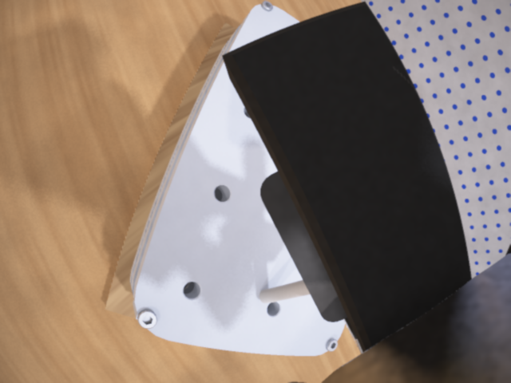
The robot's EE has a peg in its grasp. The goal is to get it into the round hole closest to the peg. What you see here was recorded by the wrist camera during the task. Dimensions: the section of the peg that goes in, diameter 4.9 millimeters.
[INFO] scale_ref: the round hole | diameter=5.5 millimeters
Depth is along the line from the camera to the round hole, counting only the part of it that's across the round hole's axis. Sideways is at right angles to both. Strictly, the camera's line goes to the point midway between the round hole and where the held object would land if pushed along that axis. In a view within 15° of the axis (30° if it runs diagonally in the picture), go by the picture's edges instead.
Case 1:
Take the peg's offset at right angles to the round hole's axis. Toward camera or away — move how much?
6.5 mm away from the camera.

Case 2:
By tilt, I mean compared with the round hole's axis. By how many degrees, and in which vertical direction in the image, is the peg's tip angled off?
22° down

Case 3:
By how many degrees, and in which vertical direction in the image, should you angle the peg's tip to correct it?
22° up

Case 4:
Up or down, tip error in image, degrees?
Down 22°

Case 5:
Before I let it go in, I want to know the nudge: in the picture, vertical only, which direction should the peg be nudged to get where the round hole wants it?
Down
